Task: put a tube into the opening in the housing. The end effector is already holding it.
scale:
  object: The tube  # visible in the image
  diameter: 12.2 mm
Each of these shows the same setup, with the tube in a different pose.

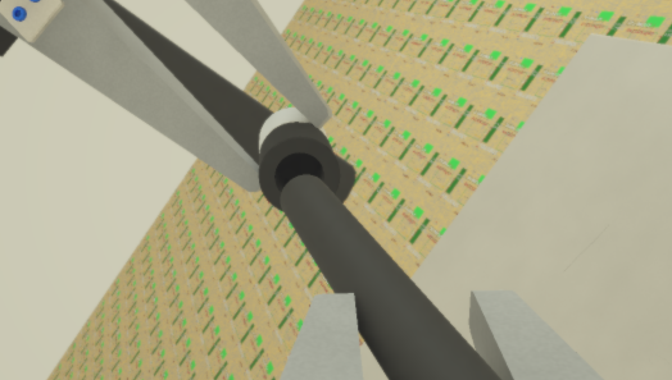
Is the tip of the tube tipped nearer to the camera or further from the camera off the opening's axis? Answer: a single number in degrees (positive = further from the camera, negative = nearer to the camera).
-3

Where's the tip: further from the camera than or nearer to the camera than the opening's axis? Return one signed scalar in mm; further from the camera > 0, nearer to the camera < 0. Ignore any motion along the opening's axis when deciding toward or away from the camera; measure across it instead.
-1.5

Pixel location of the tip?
[304, 198]

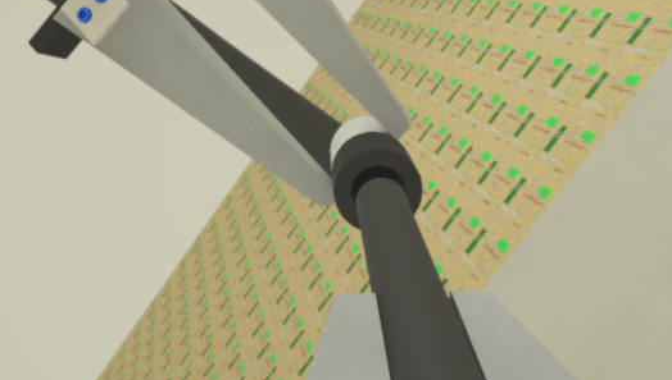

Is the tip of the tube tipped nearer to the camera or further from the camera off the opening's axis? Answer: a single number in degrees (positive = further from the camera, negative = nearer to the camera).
0

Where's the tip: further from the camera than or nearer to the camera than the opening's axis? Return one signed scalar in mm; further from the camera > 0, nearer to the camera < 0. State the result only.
0.0

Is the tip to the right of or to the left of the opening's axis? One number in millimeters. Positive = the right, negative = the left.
0.0

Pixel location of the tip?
[380, 201]

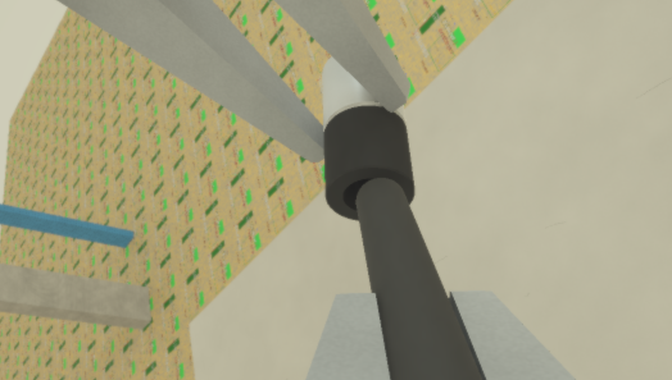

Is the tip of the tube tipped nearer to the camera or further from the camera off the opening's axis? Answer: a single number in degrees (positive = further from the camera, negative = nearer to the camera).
34

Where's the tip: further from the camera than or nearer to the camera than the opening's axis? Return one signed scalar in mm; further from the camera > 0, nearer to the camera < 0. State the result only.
-4.1

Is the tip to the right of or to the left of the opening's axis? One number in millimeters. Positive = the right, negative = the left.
2.6

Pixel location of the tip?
[380, 201]

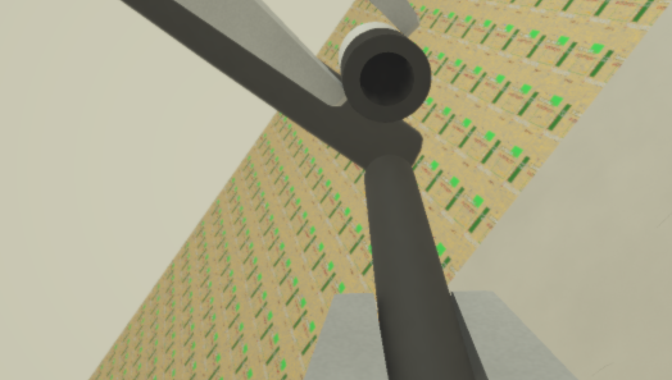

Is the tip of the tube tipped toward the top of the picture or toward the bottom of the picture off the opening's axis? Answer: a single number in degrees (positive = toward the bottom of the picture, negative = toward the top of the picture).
-5

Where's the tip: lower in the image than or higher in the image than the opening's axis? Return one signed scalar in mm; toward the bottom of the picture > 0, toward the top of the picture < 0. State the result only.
21.7

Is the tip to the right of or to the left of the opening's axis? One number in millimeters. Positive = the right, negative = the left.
-0.1

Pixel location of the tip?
[389, 178]

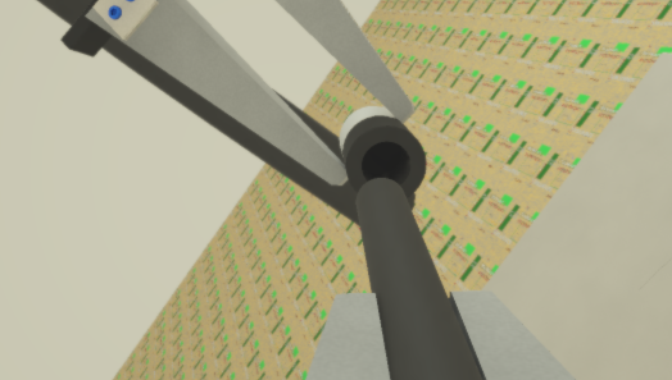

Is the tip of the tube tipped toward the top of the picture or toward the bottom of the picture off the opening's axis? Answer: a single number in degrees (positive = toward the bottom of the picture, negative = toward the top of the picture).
-3

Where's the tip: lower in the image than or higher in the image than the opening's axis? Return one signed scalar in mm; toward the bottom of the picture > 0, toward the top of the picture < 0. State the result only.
3.3

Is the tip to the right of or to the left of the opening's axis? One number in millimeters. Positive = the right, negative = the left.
-4.1

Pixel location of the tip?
[380, 201]

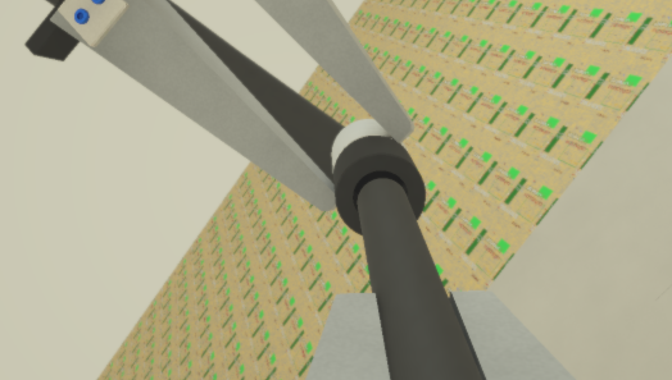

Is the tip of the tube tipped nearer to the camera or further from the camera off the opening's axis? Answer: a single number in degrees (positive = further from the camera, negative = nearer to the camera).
0

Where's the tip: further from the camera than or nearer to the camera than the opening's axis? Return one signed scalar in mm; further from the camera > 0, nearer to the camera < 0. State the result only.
-0.1

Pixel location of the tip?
[382, 202]

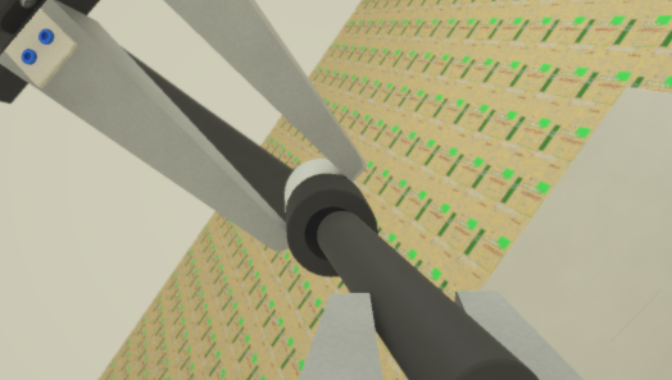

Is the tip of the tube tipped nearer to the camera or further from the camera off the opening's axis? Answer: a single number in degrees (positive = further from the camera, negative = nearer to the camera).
2

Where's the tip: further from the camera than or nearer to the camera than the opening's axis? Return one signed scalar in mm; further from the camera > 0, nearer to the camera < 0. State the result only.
0.7

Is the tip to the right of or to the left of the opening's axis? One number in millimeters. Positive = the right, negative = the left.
2.0

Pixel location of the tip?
[341, 235]

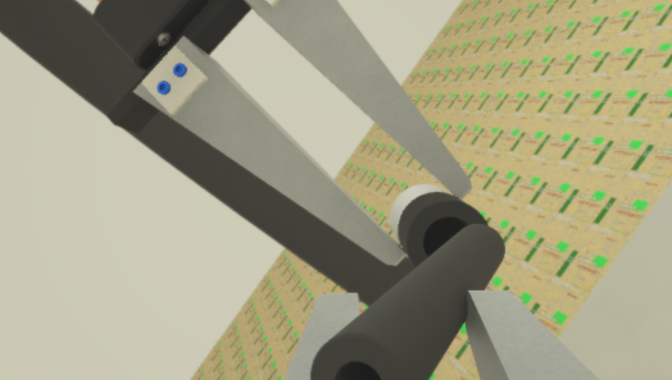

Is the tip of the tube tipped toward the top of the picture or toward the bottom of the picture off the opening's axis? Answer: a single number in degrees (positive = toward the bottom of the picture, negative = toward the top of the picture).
0

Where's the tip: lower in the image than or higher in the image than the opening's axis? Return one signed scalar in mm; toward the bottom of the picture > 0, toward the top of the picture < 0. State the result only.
-1.9

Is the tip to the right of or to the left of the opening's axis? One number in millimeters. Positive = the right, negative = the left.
3.6

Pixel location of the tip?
[479, 248]
